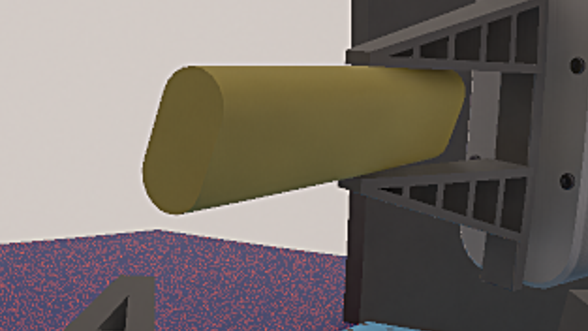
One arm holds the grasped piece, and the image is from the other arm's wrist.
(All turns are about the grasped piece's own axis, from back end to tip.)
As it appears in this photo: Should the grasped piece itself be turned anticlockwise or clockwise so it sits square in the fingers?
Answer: Anticlockwise
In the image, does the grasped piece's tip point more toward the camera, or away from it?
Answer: Toward
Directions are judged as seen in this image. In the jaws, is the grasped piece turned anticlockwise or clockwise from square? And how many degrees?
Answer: 17.5° clockwise
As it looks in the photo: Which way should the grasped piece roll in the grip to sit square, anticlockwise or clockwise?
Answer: Anticlockwise
